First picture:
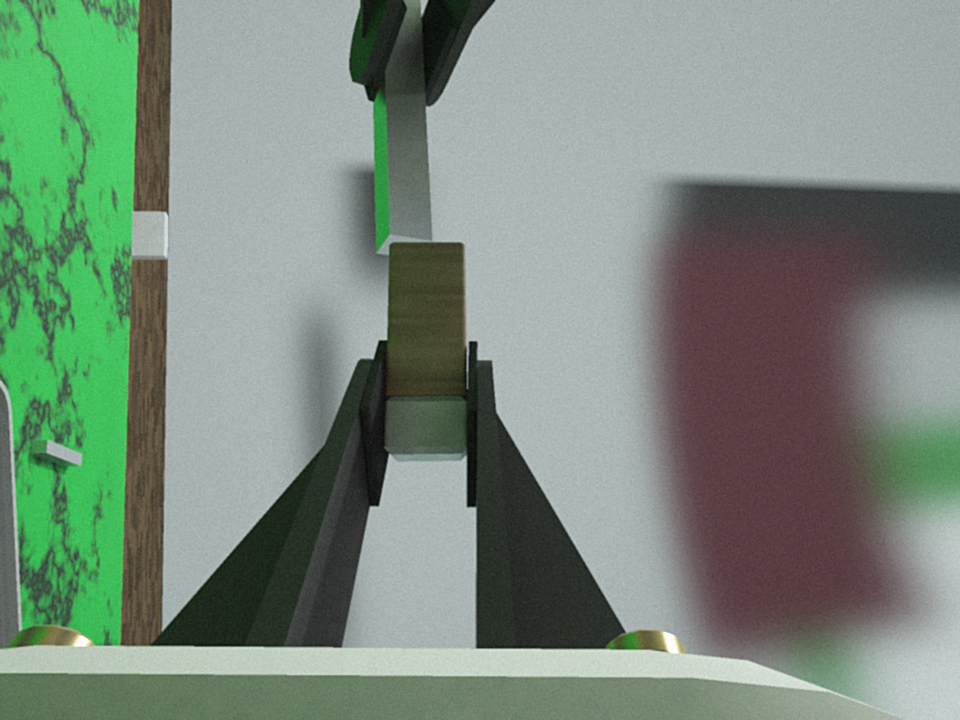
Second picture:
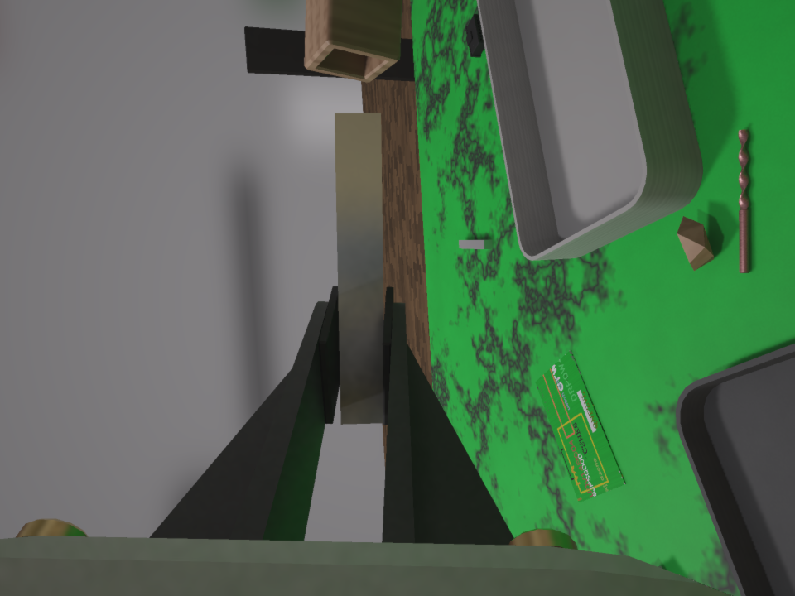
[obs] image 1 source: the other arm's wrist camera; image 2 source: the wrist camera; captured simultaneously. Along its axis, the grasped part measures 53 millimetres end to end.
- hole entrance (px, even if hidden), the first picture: [428, 257]
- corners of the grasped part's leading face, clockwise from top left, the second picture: [334, 112], [380, 113], [379, 125], [337, 124]
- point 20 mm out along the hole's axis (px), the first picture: [429, 149]

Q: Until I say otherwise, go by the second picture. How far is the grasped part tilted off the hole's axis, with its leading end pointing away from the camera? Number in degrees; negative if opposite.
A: -1
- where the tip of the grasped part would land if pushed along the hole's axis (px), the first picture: [403, 276]
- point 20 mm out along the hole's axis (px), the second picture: [347, 195]

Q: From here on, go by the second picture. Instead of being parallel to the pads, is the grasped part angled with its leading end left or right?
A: left
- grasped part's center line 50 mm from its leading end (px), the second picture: [363, 401]
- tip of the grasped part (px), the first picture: [404, 247]
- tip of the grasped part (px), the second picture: [358, 119]

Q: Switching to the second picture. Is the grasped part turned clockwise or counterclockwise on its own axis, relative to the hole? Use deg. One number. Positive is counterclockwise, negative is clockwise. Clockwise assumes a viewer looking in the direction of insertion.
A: 24

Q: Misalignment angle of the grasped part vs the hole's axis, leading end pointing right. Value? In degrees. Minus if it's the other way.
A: -3

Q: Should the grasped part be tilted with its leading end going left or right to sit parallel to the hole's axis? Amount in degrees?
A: right, 3°

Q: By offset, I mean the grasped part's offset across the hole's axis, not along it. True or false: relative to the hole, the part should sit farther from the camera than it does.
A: False
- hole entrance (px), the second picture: [350, 65]

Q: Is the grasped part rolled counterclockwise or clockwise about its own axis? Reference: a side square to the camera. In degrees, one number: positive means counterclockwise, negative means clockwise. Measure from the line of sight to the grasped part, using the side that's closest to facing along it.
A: 1

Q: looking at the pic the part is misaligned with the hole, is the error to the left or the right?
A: to the right
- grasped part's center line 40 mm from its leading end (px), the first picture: [397, 57]
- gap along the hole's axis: 5.6 mm
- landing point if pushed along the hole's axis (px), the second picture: [359, 86]

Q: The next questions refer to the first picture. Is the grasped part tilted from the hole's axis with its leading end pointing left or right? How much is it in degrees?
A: right, 3°

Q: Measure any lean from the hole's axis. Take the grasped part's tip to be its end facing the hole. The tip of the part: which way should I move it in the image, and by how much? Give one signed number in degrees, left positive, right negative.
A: 3°

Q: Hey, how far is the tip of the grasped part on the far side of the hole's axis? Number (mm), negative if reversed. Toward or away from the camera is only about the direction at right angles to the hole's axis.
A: 8.3

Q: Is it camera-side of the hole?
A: No.
